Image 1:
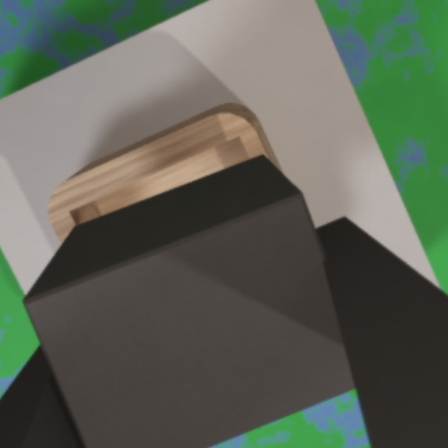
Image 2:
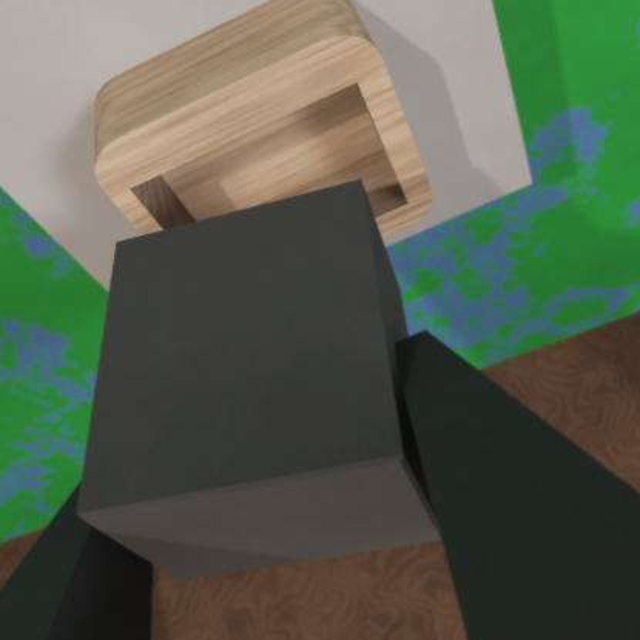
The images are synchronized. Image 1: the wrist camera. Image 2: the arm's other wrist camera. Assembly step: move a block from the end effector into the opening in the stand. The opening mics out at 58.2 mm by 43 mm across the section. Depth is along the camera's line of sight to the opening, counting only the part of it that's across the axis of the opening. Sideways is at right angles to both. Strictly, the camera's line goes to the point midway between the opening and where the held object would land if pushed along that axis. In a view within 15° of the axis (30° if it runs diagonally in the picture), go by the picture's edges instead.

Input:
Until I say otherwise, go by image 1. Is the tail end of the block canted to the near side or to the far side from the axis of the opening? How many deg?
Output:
near side, 7°

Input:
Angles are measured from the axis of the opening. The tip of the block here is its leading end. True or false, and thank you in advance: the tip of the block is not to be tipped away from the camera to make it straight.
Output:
True

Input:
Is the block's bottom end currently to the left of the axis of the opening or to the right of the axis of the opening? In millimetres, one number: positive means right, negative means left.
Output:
5

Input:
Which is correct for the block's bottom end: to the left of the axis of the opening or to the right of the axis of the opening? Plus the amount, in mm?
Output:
right, 5 mm

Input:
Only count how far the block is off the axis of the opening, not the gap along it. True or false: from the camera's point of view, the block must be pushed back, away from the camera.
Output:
True

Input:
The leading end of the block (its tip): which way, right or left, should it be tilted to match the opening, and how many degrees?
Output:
Right, 6°

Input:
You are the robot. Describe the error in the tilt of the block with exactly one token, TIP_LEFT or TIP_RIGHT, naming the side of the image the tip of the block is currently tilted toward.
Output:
TIP_LEFT

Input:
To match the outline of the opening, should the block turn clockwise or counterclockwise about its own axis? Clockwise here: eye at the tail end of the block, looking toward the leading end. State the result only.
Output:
counterclockwise

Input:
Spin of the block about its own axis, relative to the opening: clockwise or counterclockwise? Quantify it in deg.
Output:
clockwise, 4°

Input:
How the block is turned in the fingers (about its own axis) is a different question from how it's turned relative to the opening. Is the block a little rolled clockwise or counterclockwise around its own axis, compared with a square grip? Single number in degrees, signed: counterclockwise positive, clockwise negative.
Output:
-4

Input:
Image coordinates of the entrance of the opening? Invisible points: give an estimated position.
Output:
[182, 236]

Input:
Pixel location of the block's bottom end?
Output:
[194, 255]

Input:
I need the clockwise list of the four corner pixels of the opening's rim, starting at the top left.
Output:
[68, 211], [239, 136], [297, 262], [129, 331]

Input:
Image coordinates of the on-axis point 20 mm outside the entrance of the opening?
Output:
[172, 259]

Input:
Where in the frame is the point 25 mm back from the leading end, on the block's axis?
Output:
[197, 283]

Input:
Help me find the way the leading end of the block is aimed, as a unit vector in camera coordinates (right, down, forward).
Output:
[-0.08, -0.09, 0.99]

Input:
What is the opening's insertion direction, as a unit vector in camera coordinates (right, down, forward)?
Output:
[0.07, -0.16, 0.98]

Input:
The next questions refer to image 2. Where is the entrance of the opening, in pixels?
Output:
[277, 196]

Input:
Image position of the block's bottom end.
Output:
[265, 263]

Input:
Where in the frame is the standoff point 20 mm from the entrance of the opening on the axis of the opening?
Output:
[293, 253]

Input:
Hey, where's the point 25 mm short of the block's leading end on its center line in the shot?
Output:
[268, 357]

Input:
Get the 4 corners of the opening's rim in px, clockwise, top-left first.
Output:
[129, 188], [357, 82], [408, 203], [212, 289]

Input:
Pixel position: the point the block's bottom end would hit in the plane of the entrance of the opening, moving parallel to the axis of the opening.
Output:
[251, 204]

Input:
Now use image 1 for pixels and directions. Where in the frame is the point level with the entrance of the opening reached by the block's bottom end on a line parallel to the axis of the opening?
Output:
[203, 231]

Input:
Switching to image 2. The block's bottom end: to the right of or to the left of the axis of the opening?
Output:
left

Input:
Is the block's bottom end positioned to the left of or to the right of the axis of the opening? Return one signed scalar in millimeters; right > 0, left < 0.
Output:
-7

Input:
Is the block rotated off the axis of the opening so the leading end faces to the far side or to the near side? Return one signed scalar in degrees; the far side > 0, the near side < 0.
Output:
-3

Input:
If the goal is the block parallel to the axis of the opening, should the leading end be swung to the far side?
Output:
yes
